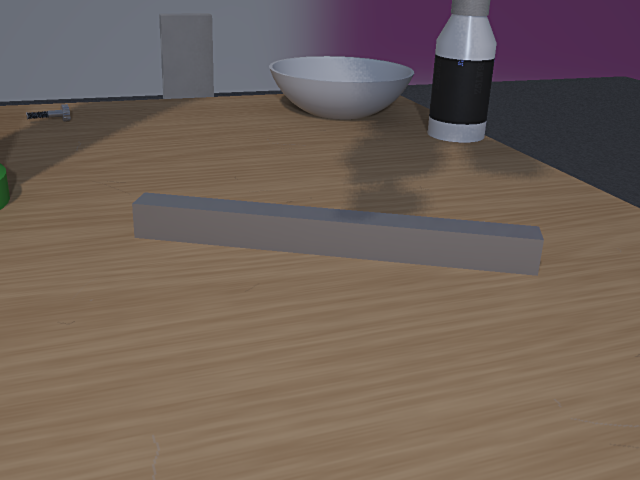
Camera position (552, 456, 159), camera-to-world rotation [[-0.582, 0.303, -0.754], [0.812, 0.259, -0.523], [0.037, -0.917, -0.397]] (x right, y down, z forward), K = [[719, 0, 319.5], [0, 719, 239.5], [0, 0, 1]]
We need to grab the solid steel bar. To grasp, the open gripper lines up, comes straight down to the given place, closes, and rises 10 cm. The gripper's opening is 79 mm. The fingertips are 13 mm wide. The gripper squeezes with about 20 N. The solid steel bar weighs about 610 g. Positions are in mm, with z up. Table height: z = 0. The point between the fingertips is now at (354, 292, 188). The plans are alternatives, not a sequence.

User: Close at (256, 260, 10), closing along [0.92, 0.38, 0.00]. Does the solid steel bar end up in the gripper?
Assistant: Yes.

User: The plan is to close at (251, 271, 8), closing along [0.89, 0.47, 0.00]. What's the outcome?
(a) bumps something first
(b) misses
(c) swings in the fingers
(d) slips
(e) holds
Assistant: e

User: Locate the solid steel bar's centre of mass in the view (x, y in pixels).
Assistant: (332, 232)

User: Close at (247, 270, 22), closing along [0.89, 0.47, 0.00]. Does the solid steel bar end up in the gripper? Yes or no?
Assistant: No

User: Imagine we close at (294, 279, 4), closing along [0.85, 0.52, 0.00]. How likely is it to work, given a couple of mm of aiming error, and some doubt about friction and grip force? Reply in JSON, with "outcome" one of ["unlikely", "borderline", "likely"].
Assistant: {"outcome": "unlikely"}

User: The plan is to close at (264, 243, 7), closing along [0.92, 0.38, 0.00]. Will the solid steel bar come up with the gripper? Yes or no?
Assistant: Yes

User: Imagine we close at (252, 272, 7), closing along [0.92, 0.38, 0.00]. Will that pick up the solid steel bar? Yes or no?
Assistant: Yes
